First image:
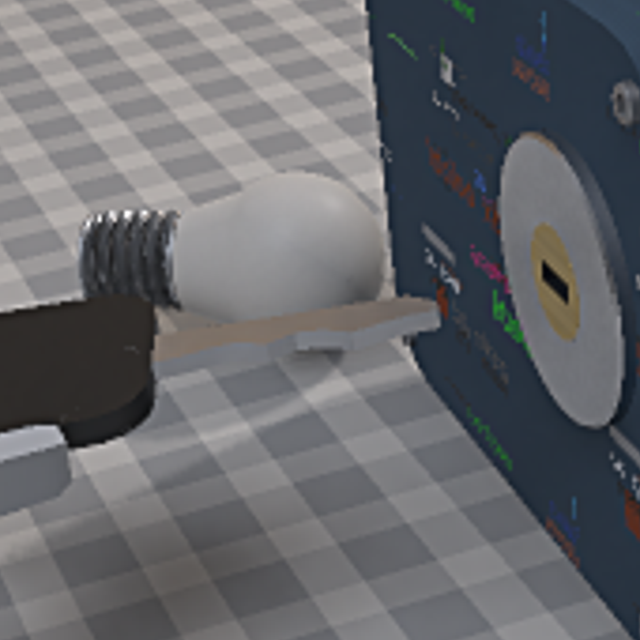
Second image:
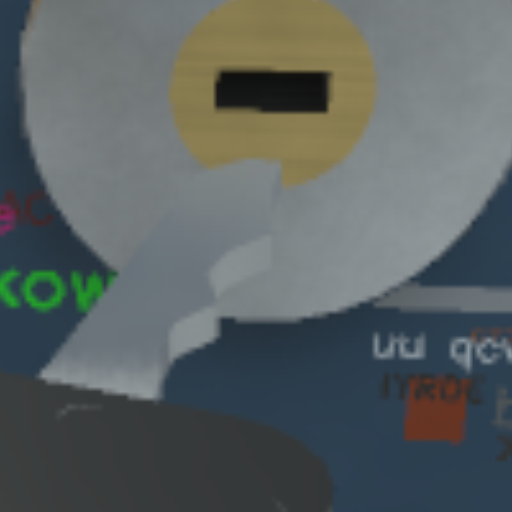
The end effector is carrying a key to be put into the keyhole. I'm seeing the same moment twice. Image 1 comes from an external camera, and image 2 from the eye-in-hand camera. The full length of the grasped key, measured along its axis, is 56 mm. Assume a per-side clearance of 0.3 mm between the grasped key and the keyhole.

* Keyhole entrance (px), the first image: (555, 282)
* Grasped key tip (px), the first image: (439, 314)
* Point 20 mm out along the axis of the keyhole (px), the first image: (366, 327)
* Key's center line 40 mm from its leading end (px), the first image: (48, 374)
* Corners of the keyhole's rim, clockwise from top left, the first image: (541, 258), (567, 283), (569, 307), (542, 280)
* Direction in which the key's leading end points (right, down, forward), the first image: [0.98, -0.15, -0.11]
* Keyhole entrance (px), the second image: (272, 91)
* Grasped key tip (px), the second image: (265, 177)
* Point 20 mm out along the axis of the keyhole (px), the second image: (279, 217)
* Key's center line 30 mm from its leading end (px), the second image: (84, 427)
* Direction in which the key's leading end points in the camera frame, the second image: [0.38, -0.55, 0.74]
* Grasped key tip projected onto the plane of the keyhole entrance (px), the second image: (262, 102)
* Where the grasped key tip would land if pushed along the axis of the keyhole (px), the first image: (553, 286)

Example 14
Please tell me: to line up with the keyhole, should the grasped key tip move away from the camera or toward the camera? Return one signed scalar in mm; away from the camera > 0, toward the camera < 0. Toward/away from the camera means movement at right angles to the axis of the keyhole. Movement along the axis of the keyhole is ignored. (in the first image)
-1

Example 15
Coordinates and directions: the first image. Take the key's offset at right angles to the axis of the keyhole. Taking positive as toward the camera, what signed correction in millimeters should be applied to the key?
+1 mm

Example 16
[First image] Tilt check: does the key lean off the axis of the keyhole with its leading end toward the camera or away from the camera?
Toward

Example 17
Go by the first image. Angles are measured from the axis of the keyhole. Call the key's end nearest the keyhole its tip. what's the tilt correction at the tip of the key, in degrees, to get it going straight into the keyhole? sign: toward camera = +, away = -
-17°

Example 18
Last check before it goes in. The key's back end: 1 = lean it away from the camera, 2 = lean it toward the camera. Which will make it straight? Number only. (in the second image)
2

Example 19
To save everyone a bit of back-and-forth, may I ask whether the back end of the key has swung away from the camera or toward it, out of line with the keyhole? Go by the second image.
Away

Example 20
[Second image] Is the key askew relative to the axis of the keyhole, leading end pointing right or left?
Right

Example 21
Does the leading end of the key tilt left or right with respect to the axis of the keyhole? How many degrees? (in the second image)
Right, 17 deg

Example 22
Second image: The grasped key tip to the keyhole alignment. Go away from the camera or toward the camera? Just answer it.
Toward
